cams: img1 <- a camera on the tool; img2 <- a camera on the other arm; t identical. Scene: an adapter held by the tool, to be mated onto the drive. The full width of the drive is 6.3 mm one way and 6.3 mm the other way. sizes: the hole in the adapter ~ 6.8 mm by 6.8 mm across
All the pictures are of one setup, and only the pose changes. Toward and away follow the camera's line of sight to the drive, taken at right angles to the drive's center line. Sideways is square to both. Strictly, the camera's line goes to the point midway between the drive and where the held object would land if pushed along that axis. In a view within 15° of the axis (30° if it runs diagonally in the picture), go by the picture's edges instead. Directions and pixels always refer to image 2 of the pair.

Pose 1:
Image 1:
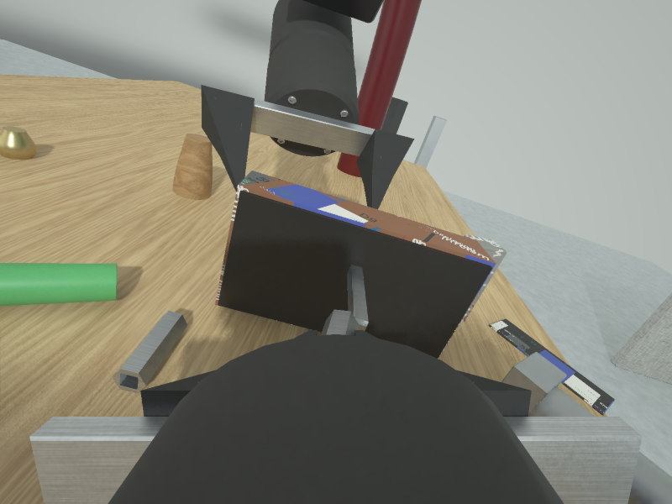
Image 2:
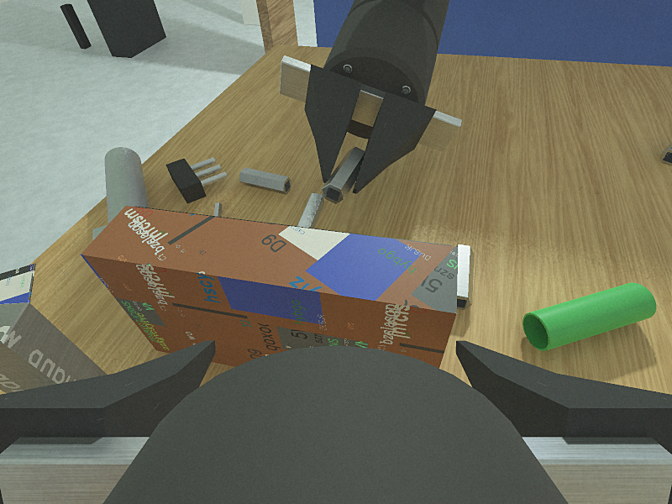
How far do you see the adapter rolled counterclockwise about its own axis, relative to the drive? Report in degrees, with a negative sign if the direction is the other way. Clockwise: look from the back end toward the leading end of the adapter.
18
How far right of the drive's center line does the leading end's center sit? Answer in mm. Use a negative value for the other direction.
6.2
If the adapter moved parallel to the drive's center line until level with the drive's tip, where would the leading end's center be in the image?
[332, 195]
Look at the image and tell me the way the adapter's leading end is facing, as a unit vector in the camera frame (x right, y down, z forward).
[-0.38, 0.68, -0.63]

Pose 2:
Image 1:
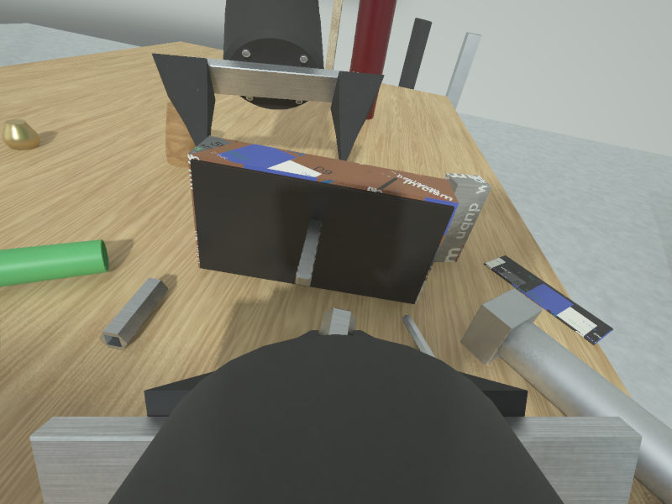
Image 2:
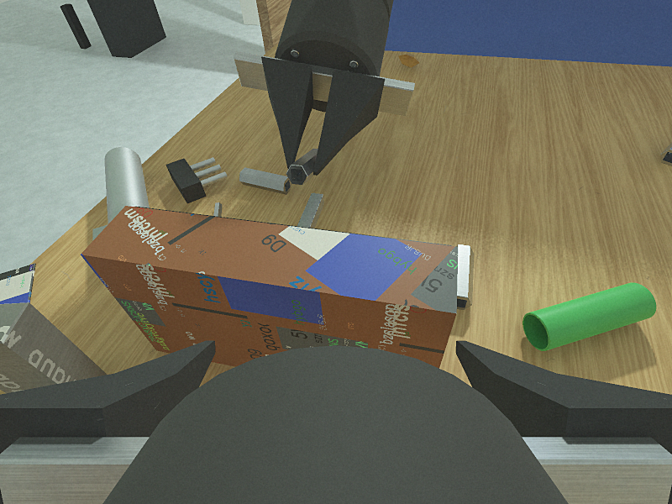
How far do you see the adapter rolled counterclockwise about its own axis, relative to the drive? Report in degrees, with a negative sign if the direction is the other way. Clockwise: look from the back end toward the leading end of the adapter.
-1
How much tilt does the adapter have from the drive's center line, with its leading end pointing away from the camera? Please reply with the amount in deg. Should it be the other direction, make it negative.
-15
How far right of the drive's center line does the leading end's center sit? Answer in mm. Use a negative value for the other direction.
-15.1
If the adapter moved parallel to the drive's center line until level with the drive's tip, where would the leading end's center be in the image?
[287, 192]
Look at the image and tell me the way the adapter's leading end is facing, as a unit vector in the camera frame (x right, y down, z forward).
[-0.28, 0.47, -0.84]

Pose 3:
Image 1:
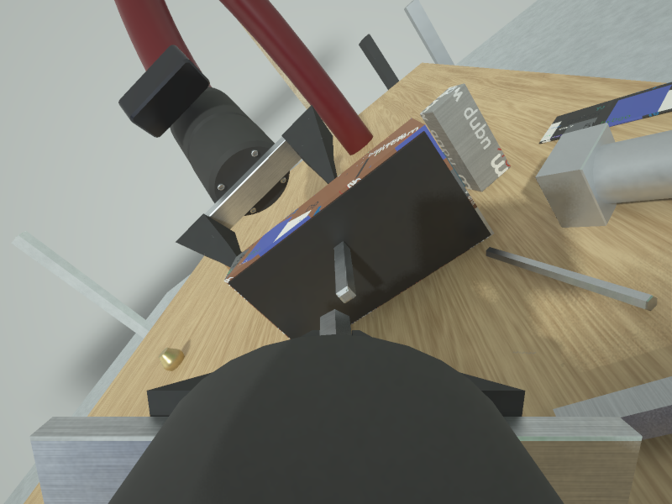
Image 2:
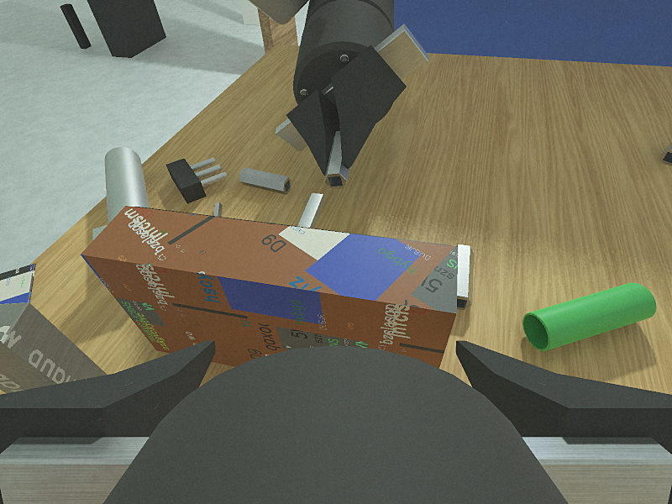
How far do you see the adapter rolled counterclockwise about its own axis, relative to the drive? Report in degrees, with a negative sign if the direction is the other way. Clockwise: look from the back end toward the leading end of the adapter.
-8
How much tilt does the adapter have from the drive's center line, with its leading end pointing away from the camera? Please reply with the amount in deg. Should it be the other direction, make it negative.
4
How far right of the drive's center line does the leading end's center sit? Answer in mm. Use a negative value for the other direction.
5.2
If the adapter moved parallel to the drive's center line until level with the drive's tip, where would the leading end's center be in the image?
[329, 197]
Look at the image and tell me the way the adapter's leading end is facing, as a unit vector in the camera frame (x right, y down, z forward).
[-0.13, 0.80, -0.59]
